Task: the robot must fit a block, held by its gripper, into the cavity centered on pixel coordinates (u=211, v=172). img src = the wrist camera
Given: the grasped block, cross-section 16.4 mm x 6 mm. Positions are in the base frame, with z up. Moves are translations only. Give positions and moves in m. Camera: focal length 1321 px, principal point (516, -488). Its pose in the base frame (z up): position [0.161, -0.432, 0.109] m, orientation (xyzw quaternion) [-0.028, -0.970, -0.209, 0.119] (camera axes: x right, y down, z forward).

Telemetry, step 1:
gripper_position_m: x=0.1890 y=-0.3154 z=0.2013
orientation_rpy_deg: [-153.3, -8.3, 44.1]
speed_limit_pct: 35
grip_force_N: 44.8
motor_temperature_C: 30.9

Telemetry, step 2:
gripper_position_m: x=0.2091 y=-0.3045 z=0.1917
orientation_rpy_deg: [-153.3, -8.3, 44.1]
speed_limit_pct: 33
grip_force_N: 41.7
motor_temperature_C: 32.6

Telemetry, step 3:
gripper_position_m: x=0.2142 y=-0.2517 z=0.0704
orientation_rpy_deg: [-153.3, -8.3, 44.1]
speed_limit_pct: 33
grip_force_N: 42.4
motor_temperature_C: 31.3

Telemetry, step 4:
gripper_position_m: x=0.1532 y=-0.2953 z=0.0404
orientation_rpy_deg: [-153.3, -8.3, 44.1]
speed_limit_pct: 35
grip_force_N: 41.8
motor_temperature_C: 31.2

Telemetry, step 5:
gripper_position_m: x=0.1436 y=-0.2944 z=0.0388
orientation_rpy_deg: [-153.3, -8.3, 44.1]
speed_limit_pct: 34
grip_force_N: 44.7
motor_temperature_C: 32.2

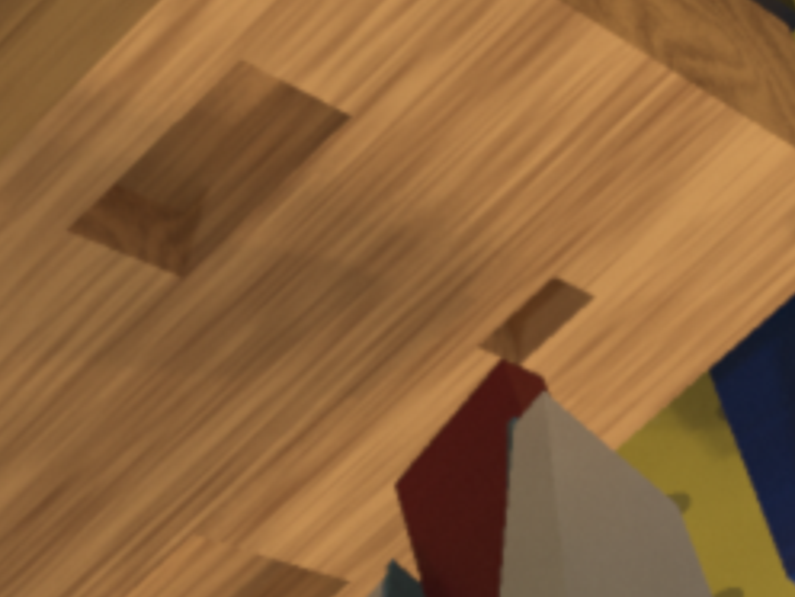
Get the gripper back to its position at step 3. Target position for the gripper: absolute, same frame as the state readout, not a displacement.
x=0.2142 y=-0.2517 z=0.0704
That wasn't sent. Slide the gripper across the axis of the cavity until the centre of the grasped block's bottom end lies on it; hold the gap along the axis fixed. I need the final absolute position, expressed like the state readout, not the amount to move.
x=0.1653 y=-0.3255 z=0.0388
